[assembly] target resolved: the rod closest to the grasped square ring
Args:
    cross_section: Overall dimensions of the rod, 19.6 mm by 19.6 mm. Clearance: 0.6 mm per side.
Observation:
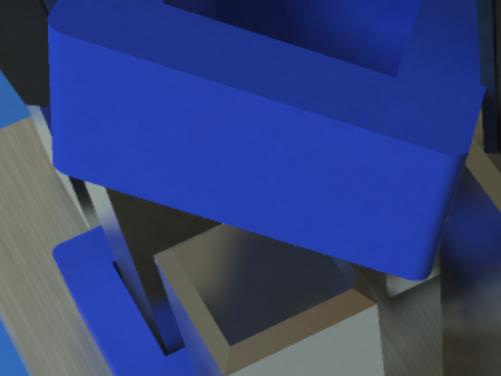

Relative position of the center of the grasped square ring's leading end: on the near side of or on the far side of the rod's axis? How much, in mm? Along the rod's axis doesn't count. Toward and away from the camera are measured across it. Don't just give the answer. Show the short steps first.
Bottom at (287, 111), rod at (261, 268)
Gap along the axis ≈ 20.9 mm
Pushed straight on, it lands at (310, 244)
Its miss has a component of 14.4 px to the far side
Scale that way ≈ 6.99 px/mm
Offset = 14.4 / 6.99 = 2.1 mm
So: far side, 2.1 mm
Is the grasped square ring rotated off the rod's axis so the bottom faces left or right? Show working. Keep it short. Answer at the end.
Bottom at (287, 111)
10 mm back along its center line: (300, 23)
If it were straight, that would be at (273, 32)
The difference has a component of 28.5 px right
At about 10.61 px/mm, that's 28.5 / 10.61 = 2.7 mm
Its back end leans asin(2.7 / 10) = 16° that way, so its bottom points left
So: left
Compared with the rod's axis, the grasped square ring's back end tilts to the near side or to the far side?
far side
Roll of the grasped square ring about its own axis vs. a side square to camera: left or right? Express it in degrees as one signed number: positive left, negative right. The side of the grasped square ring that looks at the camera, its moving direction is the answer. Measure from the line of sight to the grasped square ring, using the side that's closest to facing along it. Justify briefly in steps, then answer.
Across its bottom, its midline runs from (110, 56) to (460, 165)
Square to the camera, that would run from (103, 72) to (462, 149)
So it's rolled about 8° left
So: +8
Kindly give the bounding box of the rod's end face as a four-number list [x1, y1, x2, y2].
[171, 194, 352, 346]
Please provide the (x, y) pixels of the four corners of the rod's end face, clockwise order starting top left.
(171, 249), (290, 194), (352, 288), (230, 346)
